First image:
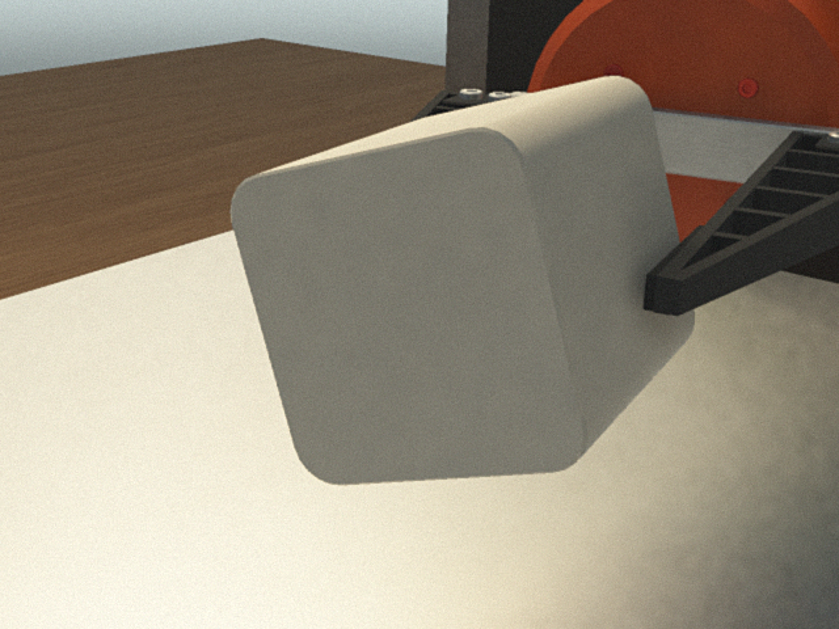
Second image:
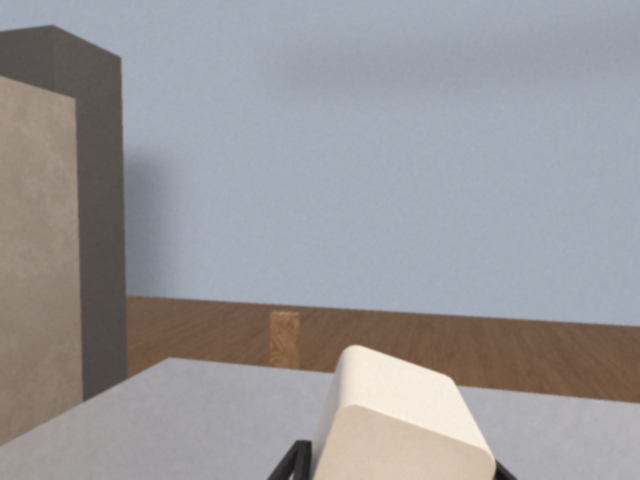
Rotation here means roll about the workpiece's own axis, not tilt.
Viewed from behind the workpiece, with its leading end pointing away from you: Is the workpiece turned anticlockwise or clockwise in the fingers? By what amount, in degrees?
18° clockwise
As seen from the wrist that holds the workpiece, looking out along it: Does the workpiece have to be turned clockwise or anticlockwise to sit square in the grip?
anticlockwise
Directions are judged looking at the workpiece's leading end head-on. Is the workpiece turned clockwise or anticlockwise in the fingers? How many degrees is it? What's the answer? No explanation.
18° anticlockwise
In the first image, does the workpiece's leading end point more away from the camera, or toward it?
toward
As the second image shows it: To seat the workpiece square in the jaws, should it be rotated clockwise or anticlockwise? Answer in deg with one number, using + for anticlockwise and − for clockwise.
18
